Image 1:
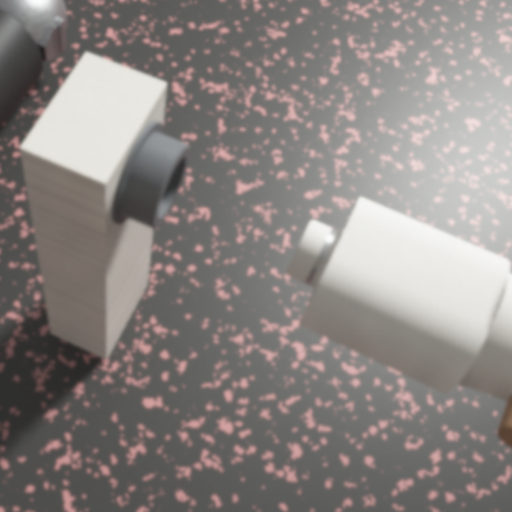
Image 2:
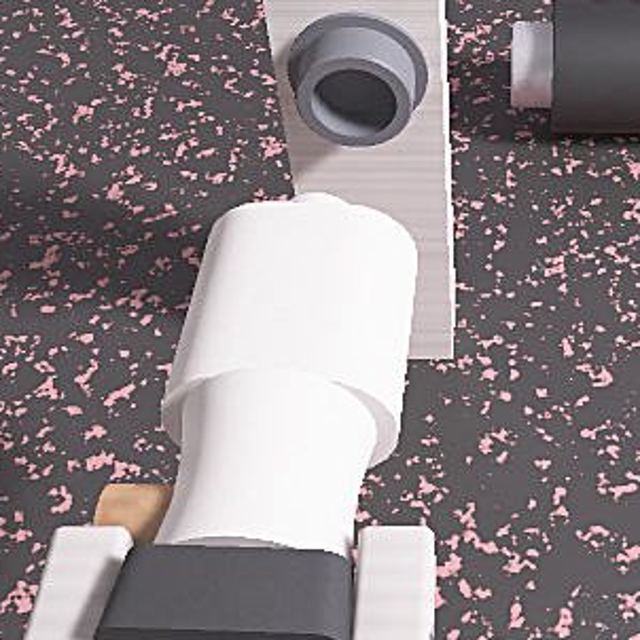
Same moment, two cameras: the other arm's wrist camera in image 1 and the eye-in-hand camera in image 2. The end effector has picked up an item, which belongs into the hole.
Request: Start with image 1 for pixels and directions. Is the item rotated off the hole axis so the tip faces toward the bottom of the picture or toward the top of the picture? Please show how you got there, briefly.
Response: Tip at (298, 247)
30 mm back along its center line: (449, 315)
If it were straight, that would be at (451, 310)
The difference has a component of 4.9 px toward the bottom of the picture
At about 5.48 px/mm, that's 4.9 / 5.48 = 0.9 mm
Its tail end leans asin(0.9 / 30) = 2° that way, so its tip points toward the top of the picture
Answer: up
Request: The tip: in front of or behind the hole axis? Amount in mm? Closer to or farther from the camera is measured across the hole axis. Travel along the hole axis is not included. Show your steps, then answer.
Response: Image 1: tip at (298, 247), hole at (172, 187)
Image 2: tip at (320, 222), hole at (354, 103)
Let g be the gap along the axis, d the offset away from image 1's camera, and s the offset downward in image 1
s ≈ 1.3 mm
In image 1 it looks 26.8 mm out along the axis: 0.98 g + 0.18 d = 26.8
In image 2 it looks -2.6 mm across the axis (right is positive): 0.69 d - 0.73 s = -2.6
Solving: g = 27.8 mm, d = -2.4 mm
Answer: in front, 2.4 mm
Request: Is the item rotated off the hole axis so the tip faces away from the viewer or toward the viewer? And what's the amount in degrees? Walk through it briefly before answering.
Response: If it were straight, the item would be seen about 90° from end-on
It's seen about 88° from end-on
Its tail end leans 90 - 88 = 2° toward the viewer, so its tip points away from the viewer
Answer: away, 2°
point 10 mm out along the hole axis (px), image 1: (217, 206)
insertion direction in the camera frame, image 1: [-0.89, -0.40, 0.20]
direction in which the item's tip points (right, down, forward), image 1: [-0.88, -0.43, 0.22]
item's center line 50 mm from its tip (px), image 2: (257, 541)
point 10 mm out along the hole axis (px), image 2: (348, 145)
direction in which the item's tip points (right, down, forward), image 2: [0.04, -0.73, 0.68]
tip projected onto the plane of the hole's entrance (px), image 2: (337, 97)
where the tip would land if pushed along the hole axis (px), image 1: (167, 192)
